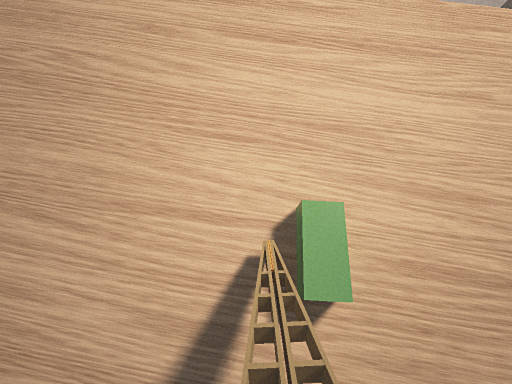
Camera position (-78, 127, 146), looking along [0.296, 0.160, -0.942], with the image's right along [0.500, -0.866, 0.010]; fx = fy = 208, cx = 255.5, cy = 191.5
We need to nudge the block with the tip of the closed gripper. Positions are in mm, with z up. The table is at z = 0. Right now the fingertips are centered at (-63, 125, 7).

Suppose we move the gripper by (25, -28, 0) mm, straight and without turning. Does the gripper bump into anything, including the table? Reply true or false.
true

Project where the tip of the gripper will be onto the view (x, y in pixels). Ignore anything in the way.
(324, 234)

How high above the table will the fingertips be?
7 mm

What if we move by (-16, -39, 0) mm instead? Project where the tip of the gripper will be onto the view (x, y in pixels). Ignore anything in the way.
(312, 303)
